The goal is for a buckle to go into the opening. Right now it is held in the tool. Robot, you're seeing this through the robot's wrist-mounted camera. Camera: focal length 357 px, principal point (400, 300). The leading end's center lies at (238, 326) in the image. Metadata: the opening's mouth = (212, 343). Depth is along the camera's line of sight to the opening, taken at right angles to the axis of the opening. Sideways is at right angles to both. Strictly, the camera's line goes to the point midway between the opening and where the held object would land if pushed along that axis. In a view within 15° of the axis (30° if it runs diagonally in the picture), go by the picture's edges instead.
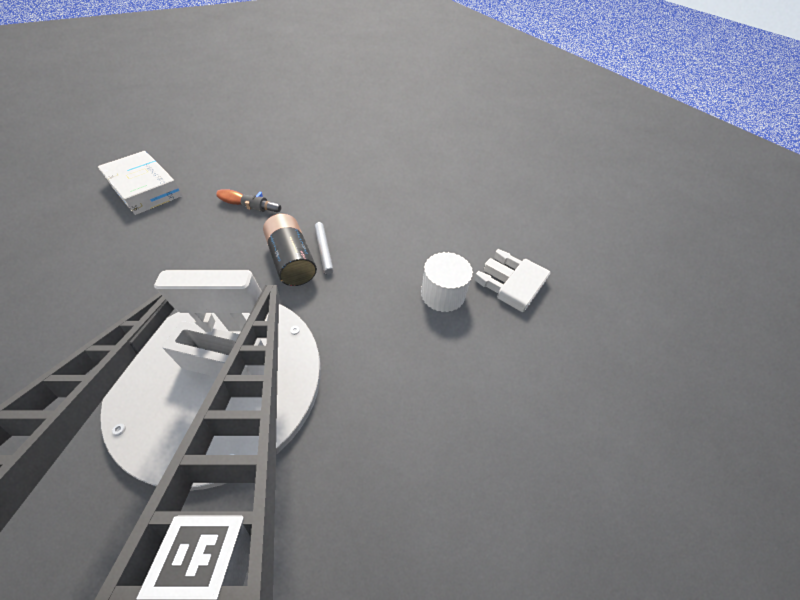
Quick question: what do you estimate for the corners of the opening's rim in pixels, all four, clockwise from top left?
(183, 328), (250, 344), (242, 358), (173, 342)
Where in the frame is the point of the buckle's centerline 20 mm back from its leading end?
(222, 305)
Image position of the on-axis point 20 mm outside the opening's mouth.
(196, 321)
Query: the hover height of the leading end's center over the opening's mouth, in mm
4
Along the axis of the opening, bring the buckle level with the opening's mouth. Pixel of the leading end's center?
(240, 329)
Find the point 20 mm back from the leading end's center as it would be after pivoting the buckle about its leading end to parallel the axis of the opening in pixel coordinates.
(225, 303)
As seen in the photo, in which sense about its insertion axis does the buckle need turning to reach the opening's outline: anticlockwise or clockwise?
clockwise
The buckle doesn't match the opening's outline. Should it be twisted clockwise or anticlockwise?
clockwise
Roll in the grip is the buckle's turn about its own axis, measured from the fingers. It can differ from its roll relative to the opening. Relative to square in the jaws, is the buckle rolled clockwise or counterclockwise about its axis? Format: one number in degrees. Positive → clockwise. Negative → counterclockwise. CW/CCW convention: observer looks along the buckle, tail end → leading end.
0
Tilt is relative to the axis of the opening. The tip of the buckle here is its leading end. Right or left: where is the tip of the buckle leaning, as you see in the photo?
right
